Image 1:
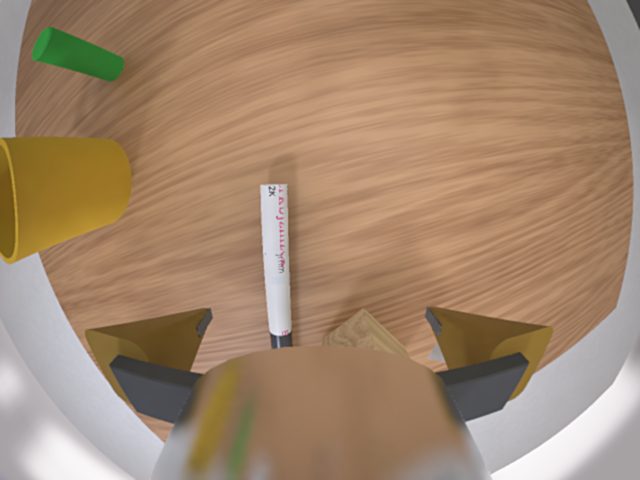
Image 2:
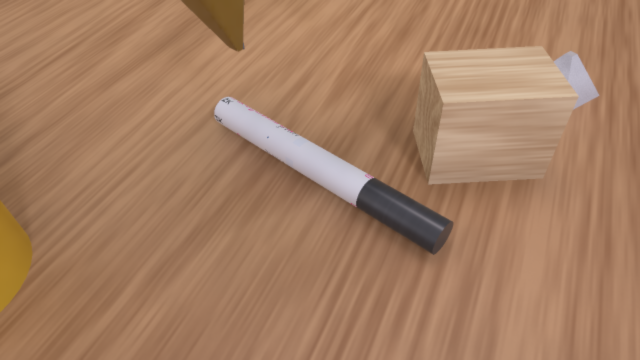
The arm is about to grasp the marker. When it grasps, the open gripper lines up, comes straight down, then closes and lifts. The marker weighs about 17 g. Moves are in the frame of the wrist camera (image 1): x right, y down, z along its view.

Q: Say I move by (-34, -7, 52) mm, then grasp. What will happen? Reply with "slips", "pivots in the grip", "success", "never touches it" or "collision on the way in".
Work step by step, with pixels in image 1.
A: Open fingertips: (196, 275) and (336, 278)
Their height above the table: 20 mm
Way in: clear.
Between the pads: nothing. They close 3 mm short of it.
Answer: never touches it

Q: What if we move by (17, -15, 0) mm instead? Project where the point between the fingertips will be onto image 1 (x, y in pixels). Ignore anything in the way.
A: (361, 280)

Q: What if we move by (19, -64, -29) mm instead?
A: (384, 123)

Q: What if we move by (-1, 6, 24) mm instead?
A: (316, 313)

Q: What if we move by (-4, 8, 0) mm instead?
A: (308, 336)

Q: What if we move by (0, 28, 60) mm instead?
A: (319, 330)

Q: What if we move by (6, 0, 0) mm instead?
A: (333, 316)

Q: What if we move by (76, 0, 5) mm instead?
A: (478, 303)
